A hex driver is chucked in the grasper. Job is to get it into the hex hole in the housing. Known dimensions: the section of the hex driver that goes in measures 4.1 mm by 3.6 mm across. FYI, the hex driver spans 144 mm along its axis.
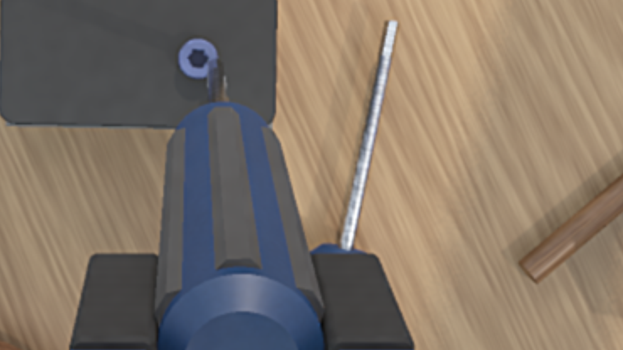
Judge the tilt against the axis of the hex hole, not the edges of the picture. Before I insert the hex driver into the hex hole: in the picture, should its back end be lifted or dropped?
Lifted
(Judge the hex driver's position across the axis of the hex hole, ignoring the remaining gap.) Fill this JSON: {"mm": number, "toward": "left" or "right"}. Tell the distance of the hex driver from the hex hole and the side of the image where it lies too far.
{"mm": 4.0, "toward": "right"}
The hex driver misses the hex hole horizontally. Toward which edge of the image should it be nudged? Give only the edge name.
left
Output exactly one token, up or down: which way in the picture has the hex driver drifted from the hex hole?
down
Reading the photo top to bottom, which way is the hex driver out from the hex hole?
Toward the bottom
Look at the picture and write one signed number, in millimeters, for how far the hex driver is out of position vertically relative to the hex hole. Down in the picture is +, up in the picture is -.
+1.8 mm
